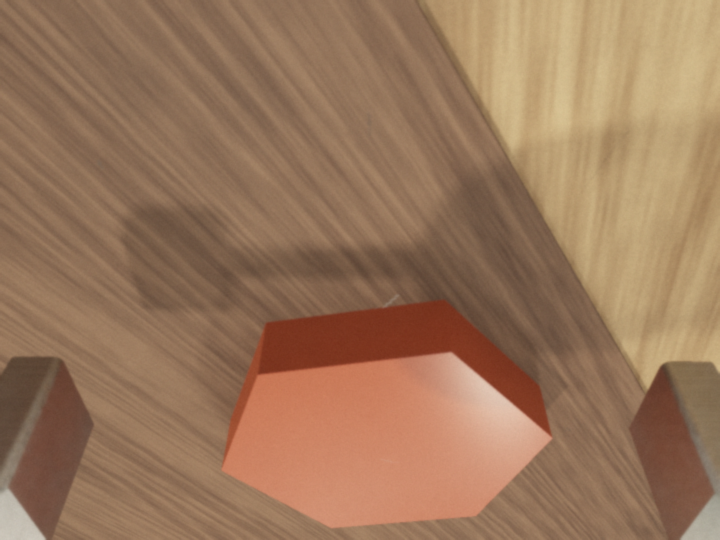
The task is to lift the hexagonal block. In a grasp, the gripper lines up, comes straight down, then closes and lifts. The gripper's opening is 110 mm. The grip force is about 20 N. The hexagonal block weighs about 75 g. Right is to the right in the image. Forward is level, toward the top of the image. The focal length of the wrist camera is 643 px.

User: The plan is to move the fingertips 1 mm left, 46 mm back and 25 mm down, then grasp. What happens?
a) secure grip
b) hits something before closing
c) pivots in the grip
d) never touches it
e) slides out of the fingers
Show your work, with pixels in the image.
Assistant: Open fingertips: [156, 421] and [559, 424]
Their height above the table: 7 mm
Way in: clear.
The fingers overlap it by 9 mm from their tips.
Width at the pads: 85 mm
Once gripped, the pads press on it about 10° from head-on.
Weight: about 75 g
Center of mass: [380, 428], 2 mm horizontally from the middle of where it's gripped
The pads can hold that.
Answer: a
